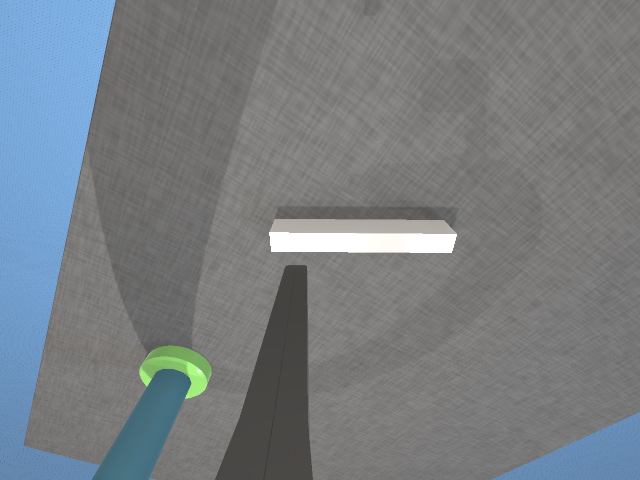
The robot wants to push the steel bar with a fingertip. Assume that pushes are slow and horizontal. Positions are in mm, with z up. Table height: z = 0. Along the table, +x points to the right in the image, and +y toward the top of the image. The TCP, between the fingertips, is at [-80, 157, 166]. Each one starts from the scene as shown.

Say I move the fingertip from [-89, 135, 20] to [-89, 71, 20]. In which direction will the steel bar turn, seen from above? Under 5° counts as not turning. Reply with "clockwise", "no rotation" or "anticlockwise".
anticlockwise

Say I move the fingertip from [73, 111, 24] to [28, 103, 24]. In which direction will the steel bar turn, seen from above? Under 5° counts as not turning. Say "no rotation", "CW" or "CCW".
no rotation

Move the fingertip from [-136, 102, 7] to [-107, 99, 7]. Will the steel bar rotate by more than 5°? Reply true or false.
false

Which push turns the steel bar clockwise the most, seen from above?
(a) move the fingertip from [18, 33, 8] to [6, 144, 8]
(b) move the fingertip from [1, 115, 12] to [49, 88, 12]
(b)

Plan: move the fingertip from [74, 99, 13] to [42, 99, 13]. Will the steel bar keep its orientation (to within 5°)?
Yes.

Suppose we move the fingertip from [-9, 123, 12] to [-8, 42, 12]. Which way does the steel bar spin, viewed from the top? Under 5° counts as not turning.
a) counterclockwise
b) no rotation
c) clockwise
c

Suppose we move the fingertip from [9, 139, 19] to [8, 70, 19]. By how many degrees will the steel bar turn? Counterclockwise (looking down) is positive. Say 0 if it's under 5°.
-22

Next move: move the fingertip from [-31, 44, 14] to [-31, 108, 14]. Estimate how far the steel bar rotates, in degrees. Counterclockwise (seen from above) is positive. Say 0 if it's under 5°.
16

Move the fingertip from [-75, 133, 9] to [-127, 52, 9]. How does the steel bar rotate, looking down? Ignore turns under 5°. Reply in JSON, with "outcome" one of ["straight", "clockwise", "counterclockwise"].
{"outcome": "counterclockwise"}

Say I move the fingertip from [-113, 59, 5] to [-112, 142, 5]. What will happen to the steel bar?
It slides, and turns clockwise by about 30° (seen from above).

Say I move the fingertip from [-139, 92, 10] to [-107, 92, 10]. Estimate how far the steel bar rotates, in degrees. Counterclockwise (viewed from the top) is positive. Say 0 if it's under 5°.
0
